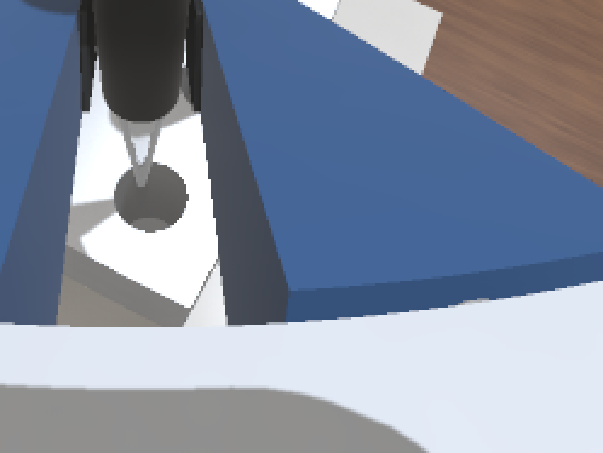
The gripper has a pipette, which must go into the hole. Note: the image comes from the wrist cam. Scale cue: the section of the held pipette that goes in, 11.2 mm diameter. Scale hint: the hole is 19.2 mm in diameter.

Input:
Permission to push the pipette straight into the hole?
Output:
Yes. It's lined up and straight, so guide it straight in.

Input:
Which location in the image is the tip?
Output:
(141, 182)

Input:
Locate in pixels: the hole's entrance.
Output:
(151, 196)

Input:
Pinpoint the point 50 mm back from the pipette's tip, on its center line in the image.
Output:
(141, 100)

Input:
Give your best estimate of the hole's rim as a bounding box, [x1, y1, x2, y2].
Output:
[113, 162, 188, 232]

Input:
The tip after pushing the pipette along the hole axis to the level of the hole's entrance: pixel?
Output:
(141, 193)

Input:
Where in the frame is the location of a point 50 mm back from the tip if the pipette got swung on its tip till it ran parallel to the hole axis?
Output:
(141, 100)

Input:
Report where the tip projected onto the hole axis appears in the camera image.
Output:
(151, 185)

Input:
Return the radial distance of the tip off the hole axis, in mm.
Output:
2.7 mm
